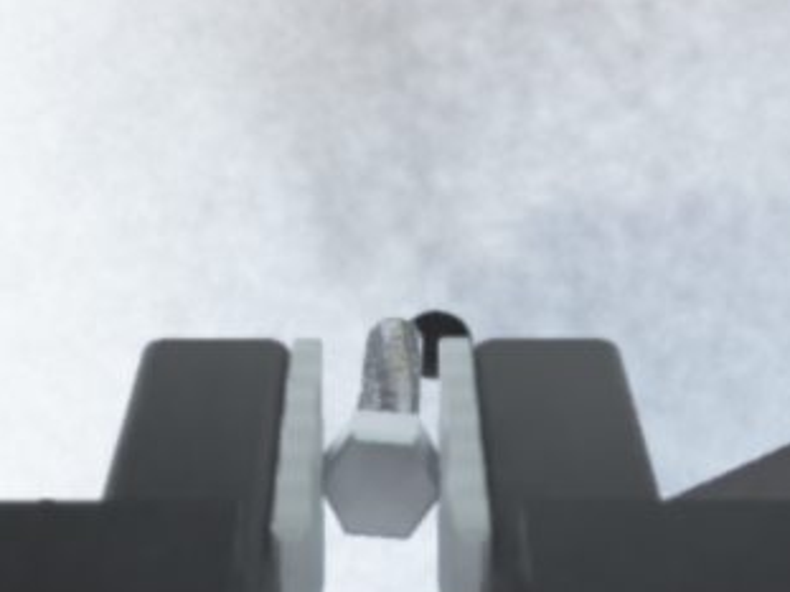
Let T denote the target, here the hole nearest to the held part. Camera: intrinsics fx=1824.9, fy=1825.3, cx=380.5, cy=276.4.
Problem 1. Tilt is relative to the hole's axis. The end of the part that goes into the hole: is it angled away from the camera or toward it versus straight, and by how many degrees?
Away from the camera, 5°
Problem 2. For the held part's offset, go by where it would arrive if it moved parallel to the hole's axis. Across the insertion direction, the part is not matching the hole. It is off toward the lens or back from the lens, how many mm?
Toward the lens, 3.1 mm.
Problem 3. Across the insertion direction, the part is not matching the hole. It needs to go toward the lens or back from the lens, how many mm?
Back from the lens, 3.1 mm.
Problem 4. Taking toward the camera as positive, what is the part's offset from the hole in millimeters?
3.1 mm
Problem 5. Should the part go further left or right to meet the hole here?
right
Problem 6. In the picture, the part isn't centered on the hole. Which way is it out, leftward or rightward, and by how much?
Leftward, 3.0 mm
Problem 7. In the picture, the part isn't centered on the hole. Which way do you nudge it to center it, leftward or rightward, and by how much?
Rightward, 3.0 mm
